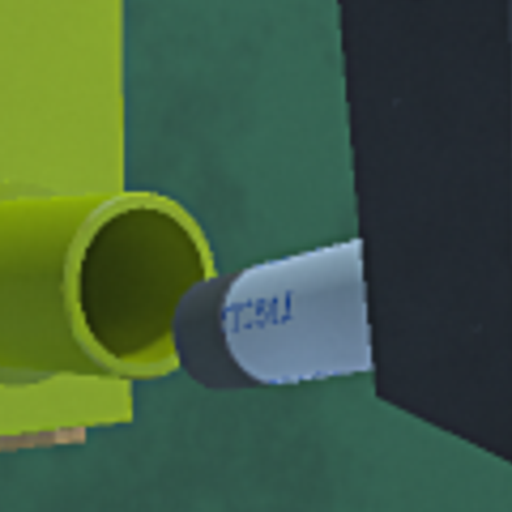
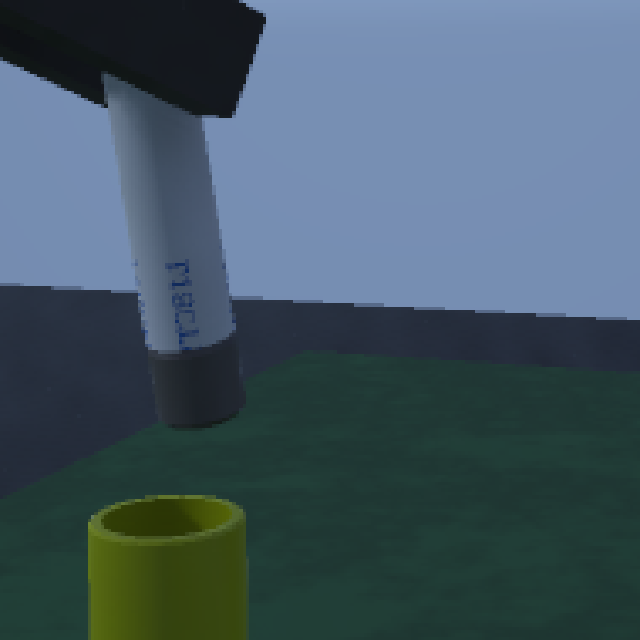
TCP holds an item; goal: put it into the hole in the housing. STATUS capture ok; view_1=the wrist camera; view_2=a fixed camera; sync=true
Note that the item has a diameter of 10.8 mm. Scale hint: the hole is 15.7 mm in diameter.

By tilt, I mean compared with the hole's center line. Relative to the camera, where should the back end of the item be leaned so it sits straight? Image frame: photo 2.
Away from the camera
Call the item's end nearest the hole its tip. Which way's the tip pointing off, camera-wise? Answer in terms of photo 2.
Away from the camera.
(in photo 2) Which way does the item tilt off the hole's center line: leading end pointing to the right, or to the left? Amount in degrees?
8 degrees right
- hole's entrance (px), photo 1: [143, 286]
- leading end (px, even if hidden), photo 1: [216, 335]
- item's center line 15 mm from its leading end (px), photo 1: [304, 317]
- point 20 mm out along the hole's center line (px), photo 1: [269, 288]
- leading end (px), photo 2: [203, 415]
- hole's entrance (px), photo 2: [167, 516]
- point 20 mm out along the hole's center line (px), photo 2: [164, 350]
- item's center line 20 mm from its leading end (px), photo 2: [178, 256]
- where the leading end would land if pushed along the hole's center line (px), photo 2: [205, 513]
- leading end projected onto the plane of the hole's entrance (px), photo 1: [144, 331]
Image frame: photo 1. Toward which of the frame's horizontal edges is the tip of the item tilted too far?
Toward the bottom edge
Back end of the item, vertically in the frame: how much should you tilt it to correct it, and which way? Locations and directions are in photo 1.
8°, down
